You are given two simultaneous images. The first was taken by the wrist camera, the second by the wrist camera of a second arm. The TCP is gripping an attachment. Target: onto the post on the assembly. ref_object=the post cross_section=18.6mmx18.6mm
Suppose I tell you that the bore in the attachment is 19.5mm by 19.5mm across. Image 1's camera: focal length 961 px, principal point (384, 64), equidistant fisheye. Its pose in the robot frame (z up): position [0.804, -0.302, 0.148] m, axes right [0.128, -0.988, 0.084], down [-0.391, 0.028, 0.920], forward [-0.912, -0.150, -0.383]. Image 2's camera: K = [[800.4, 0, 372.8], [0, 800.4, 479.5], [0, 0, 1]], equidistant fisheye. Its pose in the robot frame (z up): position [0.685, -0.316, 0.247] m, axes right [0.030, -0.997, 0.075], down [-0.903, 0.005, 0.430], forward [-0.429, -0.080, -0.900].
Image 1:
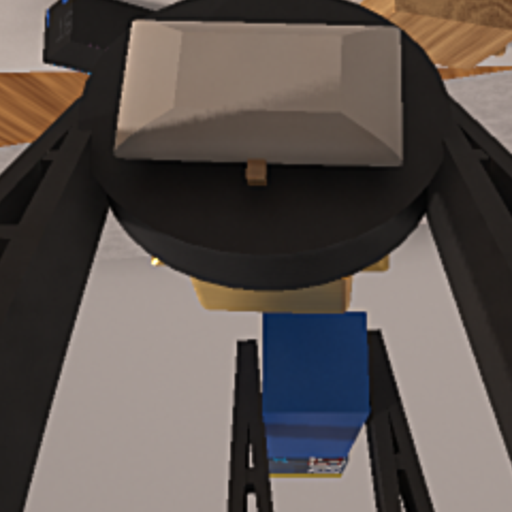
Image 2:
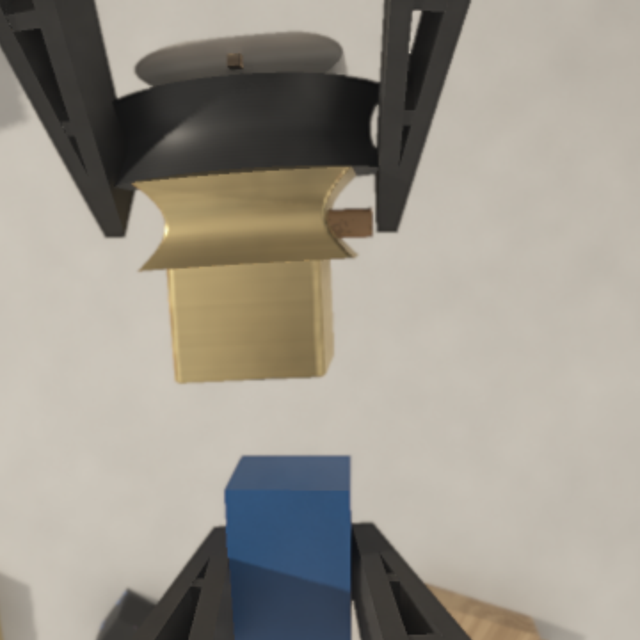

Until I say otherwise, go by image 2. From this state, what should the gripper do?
Swing the attachment's rear end 2° to the right, pivoting on its leading end. Shift the attachment 4.8 mm to the right and 18.3 mm toward the viewer. Then push it straight on.
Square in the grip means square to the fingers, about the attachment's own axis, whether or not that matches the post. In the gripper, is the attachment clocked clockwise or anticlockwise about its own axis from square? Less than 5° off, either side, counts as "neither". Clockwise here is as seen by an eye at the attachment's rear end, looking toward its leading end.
neither
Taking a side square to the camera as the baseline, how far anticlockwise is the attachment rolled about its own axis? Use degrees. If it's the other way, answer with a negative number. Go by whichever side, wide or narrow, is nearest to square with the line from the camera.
-9
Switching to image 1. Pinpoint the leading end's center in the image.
(276, 242)
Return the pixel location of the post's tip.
(315, 361)
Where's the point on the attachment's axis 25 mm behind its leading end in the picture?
(270, 183)
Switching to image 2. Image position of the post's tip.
(291, 471)
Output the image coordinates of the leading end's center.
(259, 367)
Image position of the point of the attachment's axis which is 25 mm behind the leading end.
(251, 224)
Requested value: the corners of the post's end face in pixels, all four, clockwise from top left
(241, 455), (351, 455), (349, 490), (223, 490)
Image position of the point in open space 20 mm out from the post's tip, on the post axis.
(288, 345)
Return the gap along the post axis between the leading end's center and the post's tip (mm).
13.5
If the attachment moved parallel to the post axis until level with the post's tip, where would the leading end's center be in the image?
(261, 442)
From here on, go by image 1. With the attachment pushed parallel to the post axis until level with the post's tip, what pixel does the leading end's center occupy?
(276, 267)
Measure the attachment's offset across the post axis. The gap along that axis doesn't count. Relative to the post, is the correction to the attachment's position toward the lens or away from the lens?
Toward the lens
